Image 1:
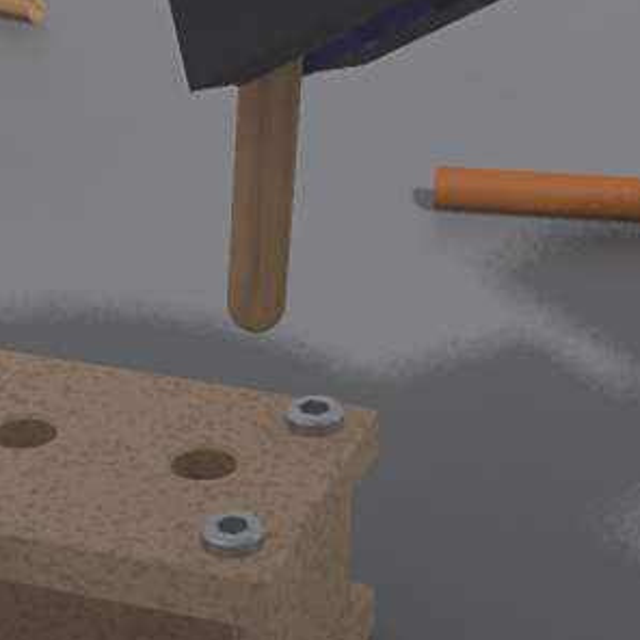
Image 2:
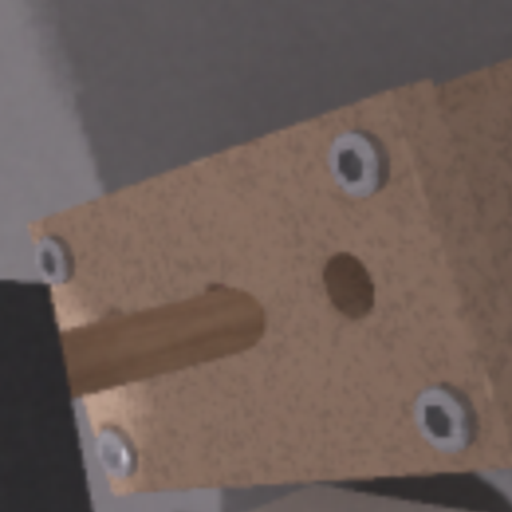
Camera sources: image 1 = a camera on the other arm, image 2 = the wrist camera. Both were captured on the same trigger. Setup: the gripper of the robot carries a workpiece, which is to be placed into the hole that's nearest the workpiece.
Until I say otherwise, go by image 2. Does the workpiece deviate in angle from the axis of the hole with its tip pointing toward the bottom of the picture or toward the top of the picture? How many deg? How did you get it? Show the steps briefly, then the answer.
Tip at [256, 314]
10 mm back along its center line: [172, 336]
If it were straight, that would be at [171, 344]
The difference has a component of 7.1 px toward the top of the picture
At about 11.48 px/mm, that's 7.1 / 11.48 = 0.6 mm
Its back end leans asin(0.6 / 10) = 3° that way, so its tip points toward the bottom of the picture
Final answer: 3° down

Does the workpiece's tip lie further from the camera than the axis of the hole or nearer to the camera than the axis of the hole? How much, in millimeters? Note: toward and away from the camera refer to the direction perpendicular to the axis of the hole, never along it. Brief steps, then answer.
Image 2: tip at [256, 314], hole at [345, 287]
Image 1: tip at [254, 329], hole at [203, 461]
Let g be the gap along the axis, d the offset away from image 2's camera, and s the offset downward in image 2
s ≈ -0.4 mm
In image 2 it looks 8.2 mm out along the axis: 0.76 g + 0.65 d = 8.2
In image 1 it looks 5.5 mm across the axis (right is positive): -0.95 d - 0.3 s = 5.5
Solving: g = 15.6 mm, d = -5.7 mm
Final answer: 5.7 mm nearer

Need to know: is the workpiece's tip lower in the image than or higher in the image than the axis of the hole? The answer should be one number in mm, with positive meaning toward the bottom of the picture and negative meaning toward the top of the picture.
-0.4

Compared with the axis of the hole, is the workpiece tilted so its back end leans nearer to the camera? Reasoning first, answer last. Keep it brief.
If it were straight, the workpiece would be seen about 52° from end-on
It's seen about 49° from end-on
Its back end leans 52 - 49 = 3° nearer to the camera, so its tip points further from the camera
Final answer: Yes
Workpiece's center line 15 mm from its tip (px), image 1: [263, 185]
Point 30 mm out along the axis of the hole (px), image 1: [195, 191]
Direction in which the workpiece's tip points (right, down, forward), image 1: [-0.04, 0.86, 0.52]
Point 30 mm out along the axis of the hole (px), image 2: [101, 373]
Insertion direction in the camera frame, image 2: [0.86, -0.22, 0.46]
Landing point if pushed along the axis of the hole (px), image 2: [381, 270]
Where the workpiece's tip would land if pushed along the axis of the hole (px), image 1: [256, 465]

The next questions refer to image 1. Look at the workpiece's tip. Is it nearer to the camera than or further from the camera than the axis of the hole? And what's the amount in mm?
1.3 mm nearer
